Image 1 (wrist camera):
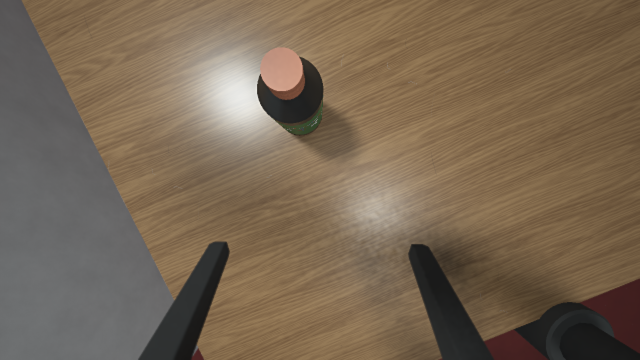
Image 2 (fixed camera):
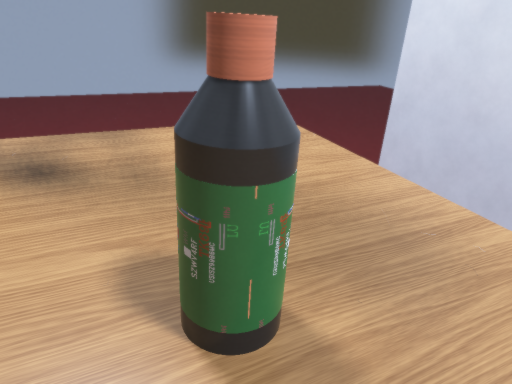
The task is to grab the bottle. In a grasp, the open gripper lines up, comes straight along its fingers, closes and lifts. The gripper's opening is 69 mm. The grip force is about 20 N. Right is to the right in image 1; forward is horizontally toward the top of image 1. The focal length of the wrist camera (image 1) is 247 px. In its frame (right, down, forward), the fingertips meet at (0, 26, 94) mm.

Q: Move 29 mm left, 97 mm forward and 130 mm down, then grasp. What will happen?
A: It's held firmly, and lifts cleanly.

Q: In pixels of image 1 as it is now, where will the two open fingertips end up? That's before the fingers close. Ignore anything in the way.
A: (246, 86) and (325, 87)

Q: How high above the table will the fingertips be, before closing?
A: 103 mm
